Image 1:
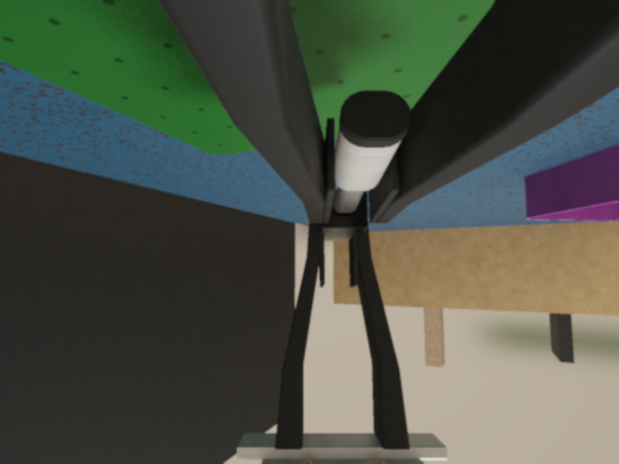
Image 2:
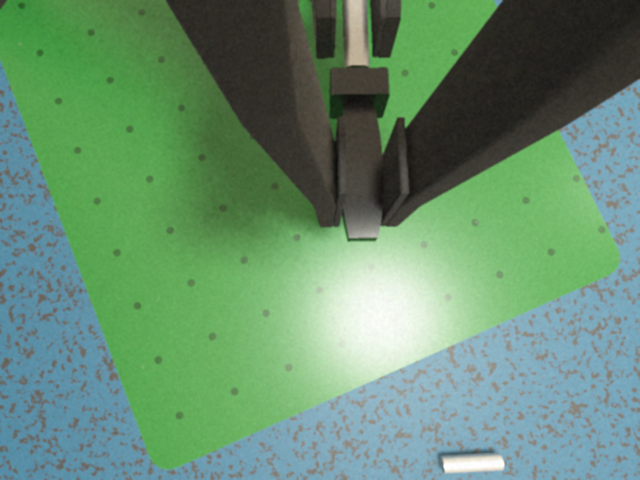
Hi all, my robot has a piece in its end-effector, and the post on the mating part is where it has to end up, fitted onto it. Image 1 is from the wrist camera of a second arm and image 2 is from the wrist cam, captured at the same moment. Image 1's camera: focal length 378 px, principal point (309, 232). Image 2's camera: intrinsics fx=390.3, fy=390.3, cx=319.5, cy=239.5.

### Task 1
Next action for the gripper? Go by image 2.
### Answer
It's lined up and straight, so guide it straight on.
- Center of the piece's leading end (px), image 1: (344, 208)
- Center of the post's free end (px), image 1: (345, 205)
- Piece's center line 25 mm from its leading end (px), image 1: (339, 221)
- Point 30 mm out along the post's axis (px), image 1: (339, 221)
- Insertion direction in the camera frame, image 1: [0.00, -0.20, -0.98]
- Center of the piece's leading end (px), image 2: (357, 81)
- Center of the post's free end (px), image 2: (356, 70)
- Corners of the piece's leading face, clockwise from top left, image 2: (330, 67), (389, 66), (381, 93), (328, 94)
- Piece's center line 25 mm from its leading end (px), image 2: (359, 140)
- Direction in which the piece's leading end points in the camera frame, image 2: [-0.01, -0.98, 0.19]
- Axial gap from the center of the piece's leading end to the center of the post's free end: 5 mm
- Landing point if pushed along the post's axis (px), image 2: (356, 70)
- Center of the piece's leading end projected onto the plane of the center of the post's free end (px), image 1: (345, 205)
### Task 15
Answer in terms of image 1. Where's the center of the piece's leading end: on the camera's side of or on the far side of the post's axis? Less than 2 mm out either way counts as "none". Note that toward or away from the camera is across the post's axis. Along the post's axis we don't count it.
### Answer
none
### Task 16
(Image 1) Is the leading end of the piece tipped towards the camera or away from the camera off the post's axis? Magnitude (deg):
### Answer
0°
